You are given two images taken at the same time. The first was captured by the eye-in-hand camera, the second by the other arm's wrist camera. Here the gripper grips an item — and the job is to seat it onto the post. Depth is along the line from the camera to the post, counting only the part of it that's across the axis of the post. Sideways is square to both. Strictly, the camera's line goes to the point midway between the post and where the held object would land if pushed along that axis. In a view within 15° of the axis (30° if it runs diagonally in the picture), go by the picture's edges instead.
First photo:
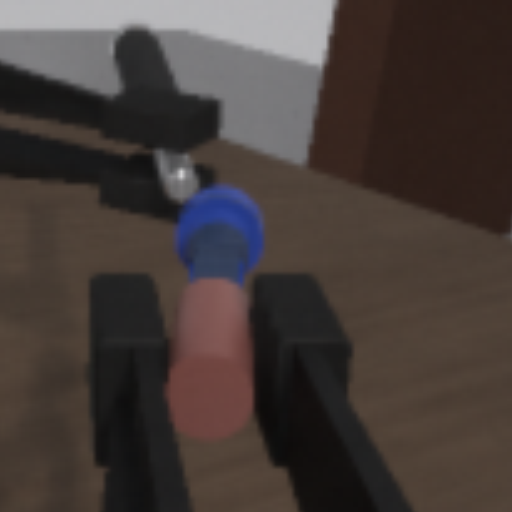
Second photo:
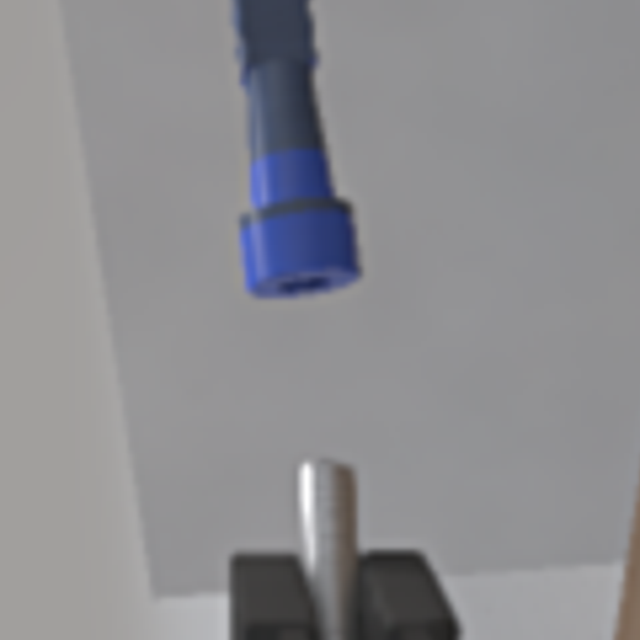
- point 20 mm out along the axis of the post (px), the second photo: x=322, y=320
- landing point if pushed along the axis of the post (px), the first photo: x=202, y=181
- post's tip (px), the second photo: x=327, y=464
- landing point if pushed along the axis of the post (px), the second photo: x=310, y=473
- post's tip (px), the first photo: x=181, y=188
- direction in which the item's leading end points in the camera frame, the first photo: [0.15, -0.26, 0.95]
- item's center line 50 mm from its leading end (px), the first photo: x=213, y=310
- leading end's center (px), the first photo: x=220, y=227
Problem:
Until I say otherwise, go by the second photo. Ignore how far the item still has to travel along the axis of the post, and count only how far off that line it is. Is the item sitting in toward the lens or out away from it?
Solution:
out
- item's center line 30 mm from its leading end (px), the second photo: x=278, y=75
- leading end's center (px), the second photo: x=304, y=285
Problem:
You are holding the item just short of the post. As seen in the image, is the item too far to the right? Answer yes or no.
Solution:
No
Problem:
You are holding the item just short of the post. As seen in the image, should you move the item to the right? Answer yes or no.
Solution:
Yes
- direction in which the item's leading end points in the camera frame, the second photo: [0.11, 0.99, -0.06]
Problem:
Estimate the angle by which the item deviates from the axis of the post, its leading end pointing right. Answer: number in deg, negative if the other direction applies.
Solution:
5
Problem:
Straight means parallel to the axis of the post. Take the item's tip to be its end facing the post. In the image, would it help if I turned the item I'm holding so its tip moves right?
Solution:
No
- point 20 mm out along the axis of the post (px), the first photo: x=192, y=222
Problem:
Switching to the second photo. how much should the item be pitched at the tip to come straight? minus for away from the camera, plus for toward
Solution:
+10°
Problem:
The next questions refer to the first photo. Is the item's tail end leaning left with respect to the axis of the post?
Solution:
yes
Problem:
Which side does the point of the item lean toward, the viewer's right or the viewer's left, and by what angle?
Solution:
The viewer's right, 6°
